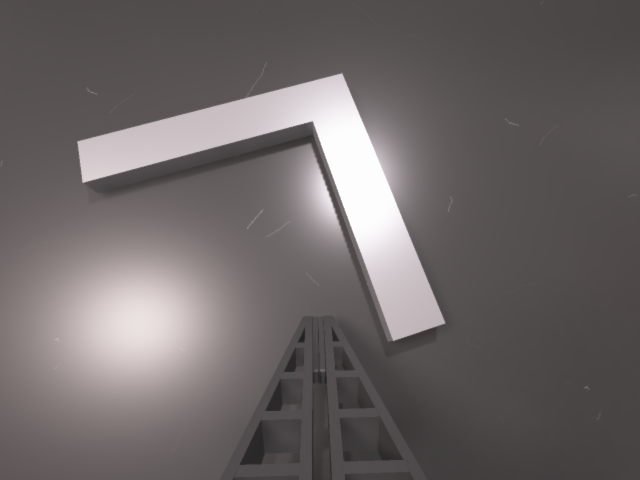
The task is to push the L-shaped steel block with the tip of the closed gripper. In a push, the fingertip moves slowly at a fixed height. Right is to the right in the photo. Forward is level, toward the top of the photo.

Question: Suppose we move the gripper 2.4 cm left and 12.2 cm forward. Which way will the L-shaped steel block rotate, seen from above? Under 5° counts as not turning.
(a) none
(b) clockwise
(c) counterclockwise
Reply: a
